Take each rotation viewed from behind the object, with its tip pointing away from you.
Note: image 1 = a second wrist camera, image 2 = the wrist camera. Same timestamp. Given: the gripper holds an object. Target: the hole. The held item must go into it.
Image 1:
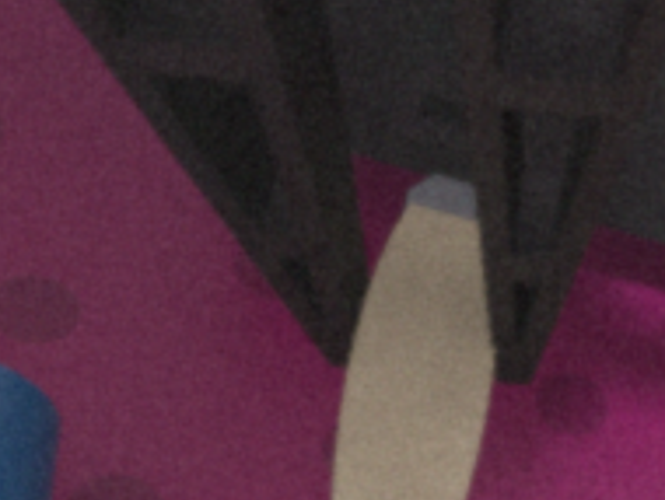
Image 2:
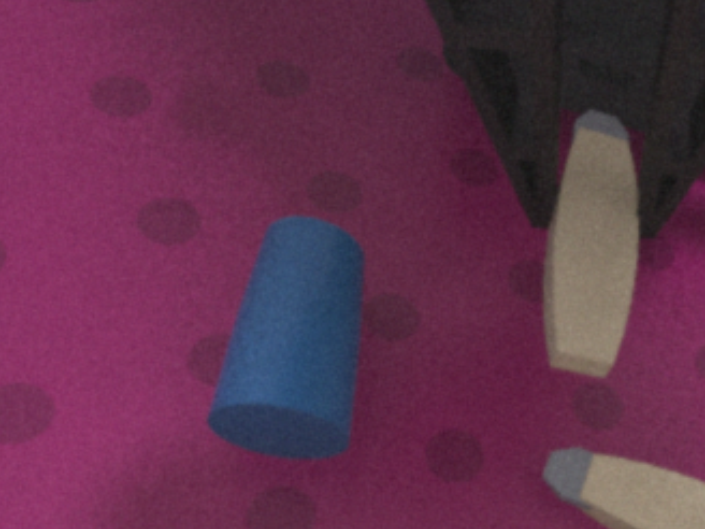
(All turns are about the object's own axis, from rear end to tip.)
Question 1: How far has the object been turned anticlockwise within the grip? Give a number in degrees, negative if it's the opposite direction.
-13
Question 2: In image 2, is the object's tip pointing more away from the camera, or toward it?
Away
